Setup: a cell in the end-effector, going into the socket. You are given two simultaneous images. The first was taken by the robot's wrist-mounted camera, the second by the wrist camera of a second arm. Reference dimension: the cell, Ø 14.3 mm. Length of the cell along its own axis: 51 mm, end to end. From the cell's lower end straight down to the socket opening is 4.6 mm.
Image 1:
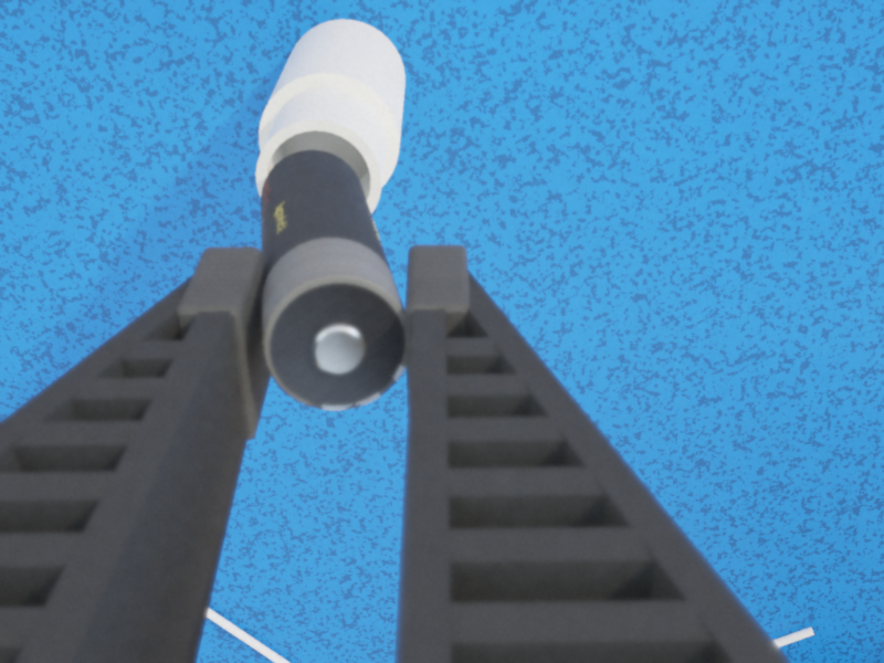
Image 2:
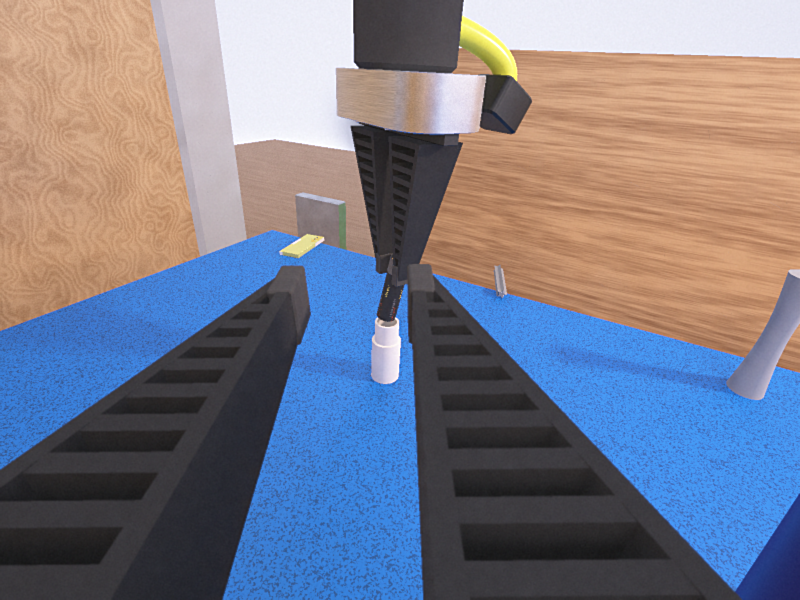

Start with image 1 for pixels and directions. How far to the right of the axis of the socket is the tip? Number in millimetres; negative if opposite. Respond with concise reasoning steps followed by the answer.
Tip at (312, 199), socket at (318, 180)
Gap along the axis ≈ 4.6 mm
Pushed straight in, it lands at (315, 186)
Its miss has a component of 1.3 px to the left
Scale that way ≈ 7.04 px/mm
Offset = 1.3 / 7.04 = 0.2 mm
Answer: -0.2
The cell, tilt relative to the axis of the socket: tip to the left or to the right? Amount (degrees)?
Left, 7°
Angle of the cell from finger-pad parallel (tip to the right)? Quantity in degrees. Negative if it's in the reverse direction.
-9
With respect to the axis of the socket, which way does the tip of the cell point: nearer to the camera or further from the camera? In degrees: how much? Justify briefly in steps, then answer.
Tip at (312, 199)
50 mm back along its center line: (338, 346)
If it were straight, that would be at (258, 399)
The difference has a component of 66.0 px nearer to the camera
At about 8.68 px/mm, that's 66.0 / 8.68 = 7.6 mm
Its rear end leans asin(7.6 / 50) = 9° that way, so its tip points further from the camera
Answer: Further, 9°
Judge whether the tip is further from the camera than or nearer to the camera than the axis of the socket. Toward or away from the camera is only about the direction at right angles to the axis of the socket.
Further
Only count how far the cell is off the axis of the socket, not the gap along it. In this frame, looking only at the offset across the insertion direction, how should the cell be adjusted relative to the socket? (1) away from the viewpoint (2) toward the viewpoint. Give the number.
2
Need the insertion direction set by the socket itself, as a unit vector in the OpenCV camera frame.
[0.00, -0.50, 0.86]
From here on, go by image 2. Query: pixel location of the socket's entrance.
(387, 321)
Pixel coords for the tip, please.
(385, 316)
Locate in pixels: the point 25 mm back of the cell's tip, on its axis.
(393, 288)
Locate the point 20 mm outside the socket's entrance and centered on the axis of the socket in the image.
(388, 298)
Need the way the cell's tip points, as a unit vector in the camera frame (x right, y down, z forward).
[-0.23, 0.81, 0.54]
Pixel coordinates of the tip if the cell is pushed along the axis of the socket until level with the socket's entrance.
(385, 321)
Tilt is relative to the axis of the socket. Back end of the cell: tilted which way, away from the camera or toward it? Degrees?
Toward the camera, 5°
